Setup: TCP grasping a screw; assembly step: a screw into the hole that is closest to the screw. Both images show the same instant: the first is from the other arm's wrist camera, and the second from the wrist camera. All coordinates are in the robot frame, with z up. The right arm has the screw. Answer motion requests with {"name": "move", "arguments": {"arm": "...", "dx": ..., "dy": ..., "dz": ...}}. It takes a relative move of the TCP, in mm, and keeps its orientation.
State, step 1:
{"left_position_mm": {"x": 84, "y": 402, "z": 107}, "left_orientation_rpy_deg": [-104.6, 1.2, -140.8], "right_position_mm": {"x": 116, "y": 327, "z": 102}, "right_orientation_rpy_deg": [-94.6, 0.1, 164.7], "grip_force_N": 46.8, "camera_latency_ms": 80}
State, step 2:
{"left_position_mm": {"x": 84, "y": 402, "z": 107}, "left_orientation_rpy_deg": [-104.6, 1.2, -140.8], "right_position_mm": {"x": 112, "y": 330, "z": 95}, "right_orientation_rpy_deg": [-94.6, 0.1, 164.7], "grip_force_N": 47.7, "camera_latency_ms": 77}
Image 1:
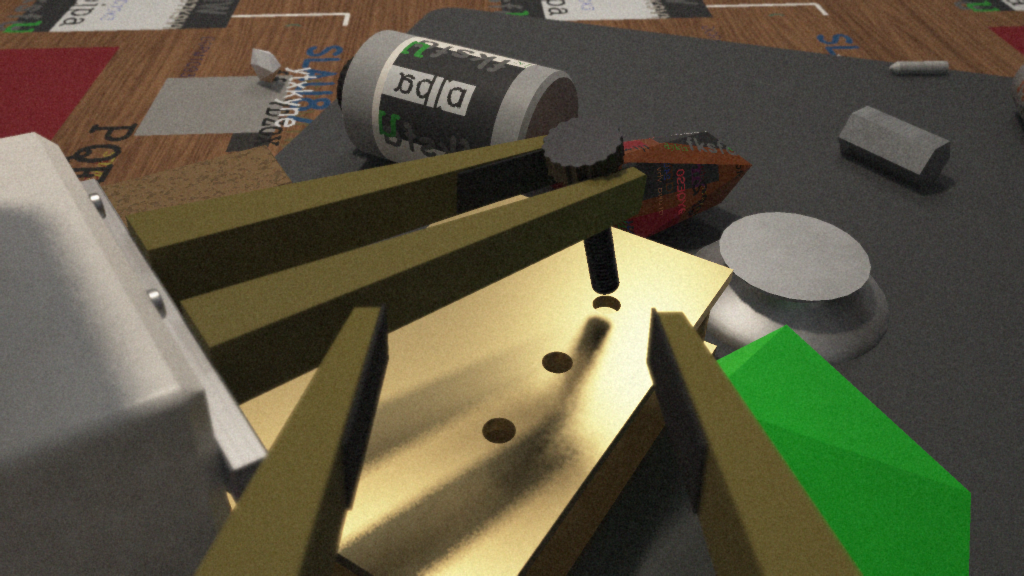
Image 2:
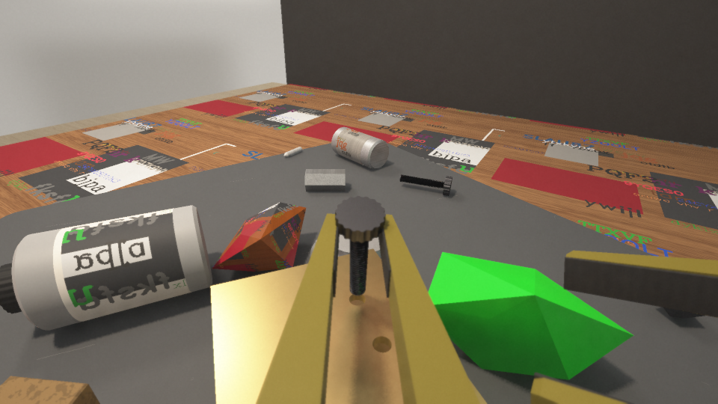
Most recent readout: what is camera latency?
77 ms

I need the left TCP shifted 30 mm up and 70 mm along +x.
{"name": "move", "arguments": {"arm": "left", "dx": 70, "dy": 0, "dz": 30}}

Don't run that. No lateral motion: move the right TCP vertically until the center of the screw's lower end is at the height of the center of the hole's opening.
{"name": "move", "arguments": {"arm": "right", "dx": 0, "dy": 0, "dz": -8}}
